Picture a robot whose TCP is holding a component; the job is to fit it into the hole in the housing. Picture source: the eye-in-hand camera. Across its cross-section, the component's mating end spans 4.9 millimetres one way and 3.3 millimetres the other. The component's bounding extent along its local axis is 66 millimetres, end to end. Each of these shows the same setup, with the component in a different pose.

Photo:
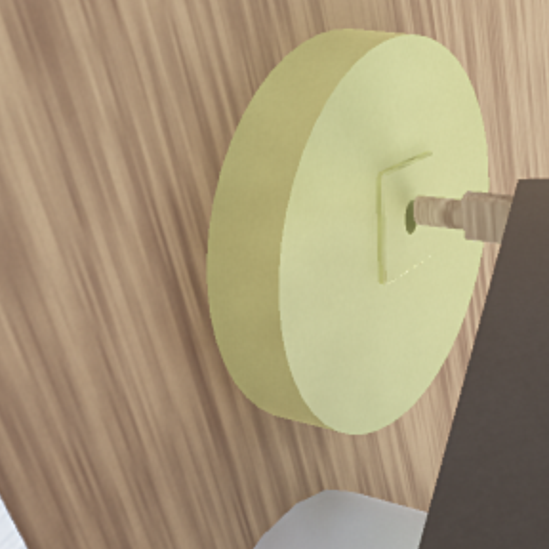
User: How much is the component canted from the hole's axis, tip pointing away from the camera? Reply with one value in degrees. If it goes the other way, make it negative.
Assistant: -2
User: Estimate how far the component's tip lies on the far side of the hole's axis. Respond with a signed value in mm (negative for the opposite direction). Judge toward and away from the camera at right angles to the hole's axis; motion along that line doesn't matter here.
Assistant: -0.5
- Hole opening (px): (411, 217)

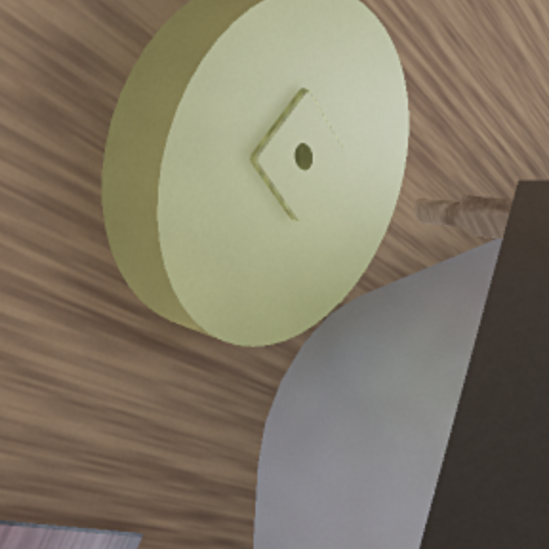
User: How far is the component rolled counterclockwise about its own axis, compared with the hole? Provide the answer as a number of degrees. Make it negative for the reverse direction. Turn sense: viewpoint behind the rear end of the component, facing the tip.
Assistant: 0
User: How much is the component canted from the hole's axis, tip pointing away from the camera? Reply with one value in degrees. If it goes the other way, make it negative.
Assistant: -2
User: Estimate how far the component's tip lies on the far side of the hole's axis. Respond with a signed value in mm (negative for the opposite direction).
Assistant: -1.9
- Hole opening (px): (303, 156)

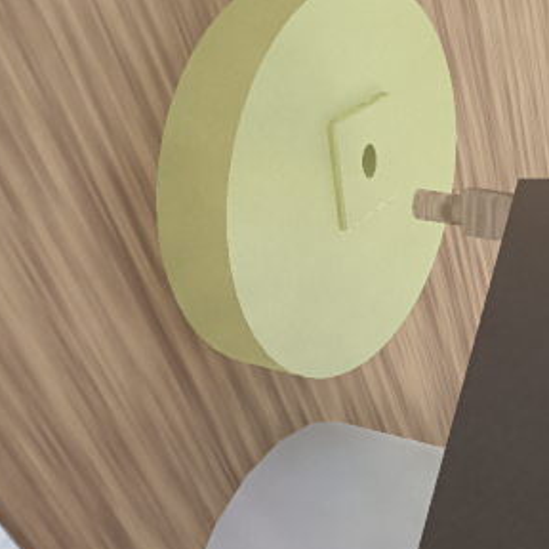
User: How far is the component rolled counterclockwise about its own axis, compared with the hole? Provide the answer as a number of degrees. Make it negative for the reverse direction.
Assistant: -7
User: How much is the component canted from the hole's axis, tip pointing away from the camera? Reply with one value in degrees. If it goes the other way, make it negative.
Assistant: -5
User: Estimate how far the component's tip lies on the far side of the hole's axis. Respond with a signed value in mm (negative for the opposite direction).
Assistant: +2.7
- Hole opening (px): (369, 161)

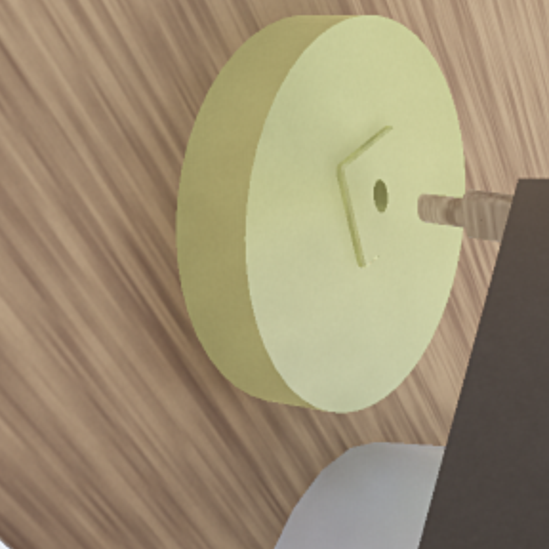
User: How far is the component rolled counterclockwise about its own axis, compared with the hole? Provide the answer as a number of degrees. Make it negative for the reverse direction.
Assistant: -1
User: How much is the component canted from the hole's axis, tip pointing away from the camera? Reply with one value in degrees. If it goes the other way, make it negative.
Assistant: +1
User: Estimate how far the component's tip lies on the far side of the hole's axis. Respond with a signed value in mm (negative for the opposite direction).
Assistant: +1.9
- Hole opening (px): (380, 196)

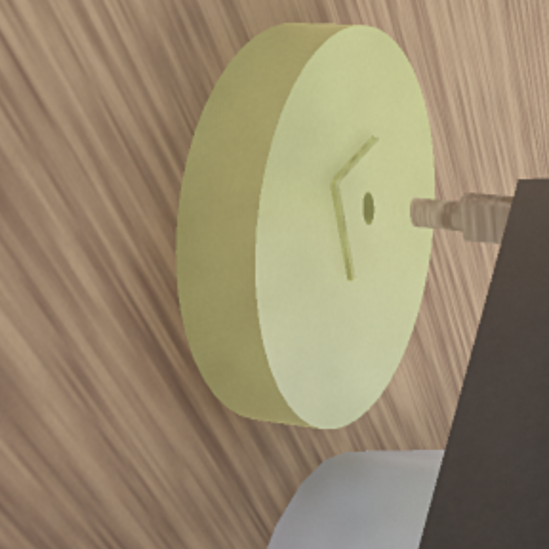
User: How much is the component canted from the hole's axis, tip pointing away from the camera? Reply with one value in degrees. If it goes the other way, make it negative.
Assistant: 0
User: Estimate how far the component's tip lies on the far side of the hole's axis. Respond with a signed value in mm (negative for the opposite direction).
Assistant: -0.1
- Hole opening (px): (368, 208)

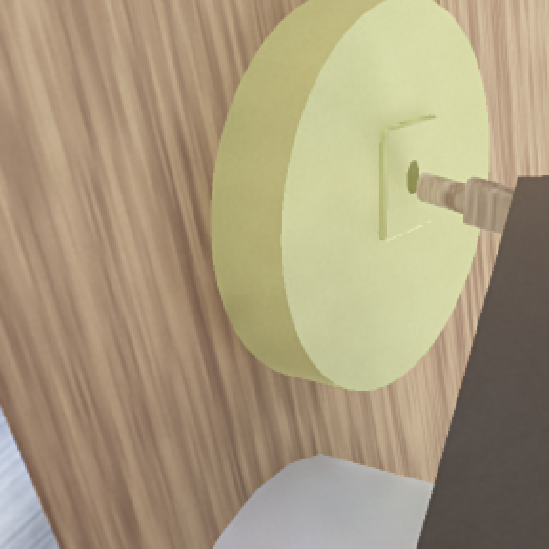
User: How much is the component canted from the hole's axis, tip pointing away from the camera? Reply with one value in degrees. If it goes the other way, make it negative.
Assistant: -2
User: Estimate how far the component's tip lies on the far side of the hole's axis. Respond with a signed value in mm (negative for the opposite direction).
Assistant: -1.7
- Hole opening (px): (413, 177)

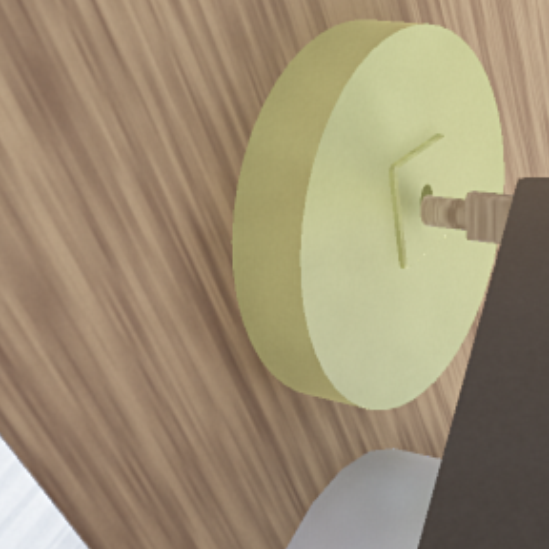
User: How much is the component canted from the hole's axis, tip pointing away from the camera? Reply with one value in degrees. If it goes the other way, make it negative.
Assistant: +4
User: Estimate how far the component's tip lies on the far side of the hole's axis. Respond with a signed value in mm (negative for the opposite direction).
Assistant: -2.9
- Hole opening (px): (427, 200)

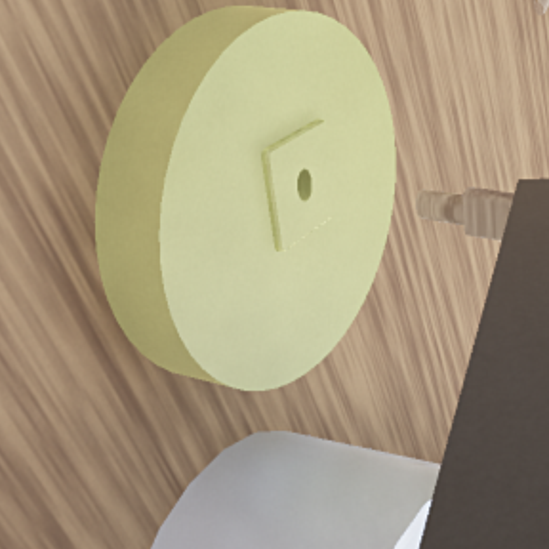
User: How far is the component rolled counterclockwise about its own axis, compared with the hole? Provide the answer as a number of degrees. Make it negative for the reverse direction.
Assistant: 0
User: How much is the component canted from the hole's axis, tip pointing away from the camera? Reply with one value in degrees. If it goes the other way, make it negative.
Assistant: 0
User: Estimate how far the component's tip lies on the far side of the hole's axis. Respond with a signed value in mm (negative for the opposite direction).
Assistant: 0.0
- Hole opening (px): (304, 185)
